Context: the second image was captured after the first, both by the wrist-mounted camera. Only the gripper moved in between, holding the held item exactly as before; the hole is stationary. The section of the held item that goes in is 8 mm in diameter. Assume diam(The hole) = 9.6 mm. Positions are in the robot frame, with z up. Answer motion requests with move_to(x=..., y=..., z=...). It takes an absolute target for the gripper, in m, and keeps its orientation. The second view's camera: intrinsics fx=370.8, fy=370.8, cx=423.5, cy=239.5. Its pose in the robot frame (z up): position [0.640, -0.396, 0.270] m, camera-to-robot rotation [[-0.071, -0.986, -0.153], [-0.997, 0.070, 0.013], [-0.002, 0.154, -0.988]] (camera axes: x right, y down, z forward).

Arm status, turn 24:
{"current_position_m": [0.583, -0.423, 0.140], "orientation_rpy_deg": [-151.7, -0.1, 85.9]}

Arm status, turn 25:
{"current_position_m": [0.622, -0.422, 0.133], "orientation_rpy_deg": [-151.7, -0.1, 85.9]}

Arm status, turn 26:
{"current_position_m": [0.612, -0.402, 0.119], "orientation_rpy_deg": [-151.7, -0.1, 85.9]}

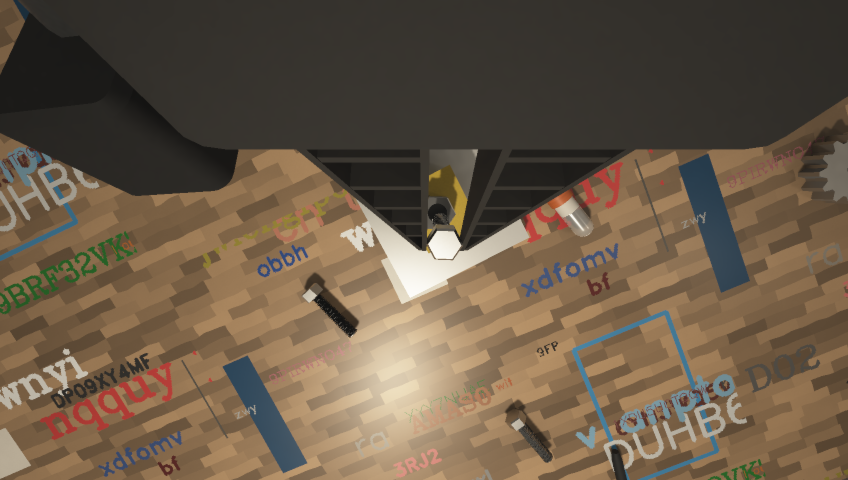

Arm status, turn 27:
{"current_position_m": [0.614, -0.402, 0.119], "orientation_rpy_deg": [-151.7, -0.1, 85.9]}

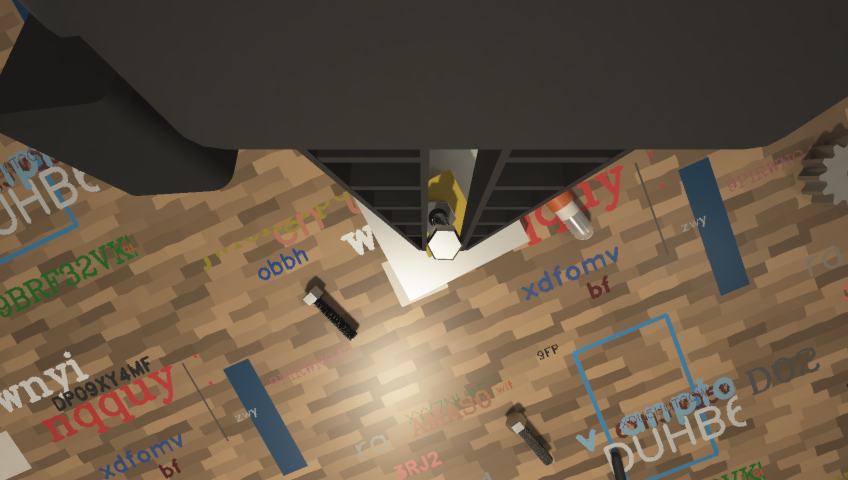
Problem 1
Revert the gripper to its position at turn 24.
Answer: move_to(x=0.583, y=-0.423, z=0.140)

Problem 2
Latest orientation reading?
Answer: [-151.7, -0.1, 85.9]

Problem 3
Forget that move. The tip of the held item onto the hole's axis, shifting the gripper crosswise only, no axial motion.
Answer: move_to(x=0.615, y=-0.401, z=0.119)
